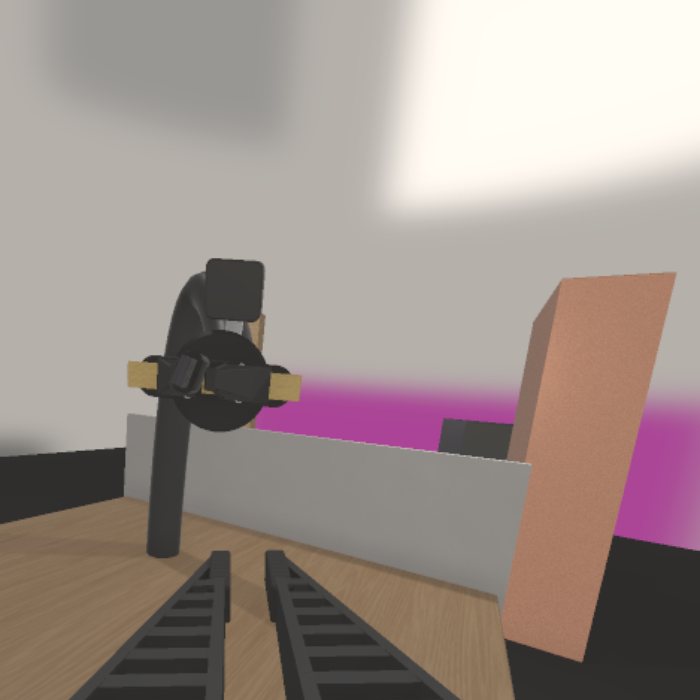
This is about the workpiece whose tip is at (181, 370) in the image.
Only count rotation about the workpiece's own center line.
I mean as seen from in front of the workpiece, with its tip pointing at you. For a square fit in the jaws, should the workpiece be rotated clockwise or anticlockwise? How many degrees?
18° anticlockwise
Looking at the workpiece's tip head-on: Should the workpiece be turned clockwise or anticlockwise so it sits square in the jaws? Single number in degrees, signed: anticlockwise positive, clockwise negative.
+18
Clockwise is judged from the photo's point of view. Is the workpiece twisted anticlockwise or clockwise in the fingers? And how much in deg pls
18° clockwise
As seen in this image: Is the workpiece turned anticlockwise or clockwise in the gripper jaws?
clockwise
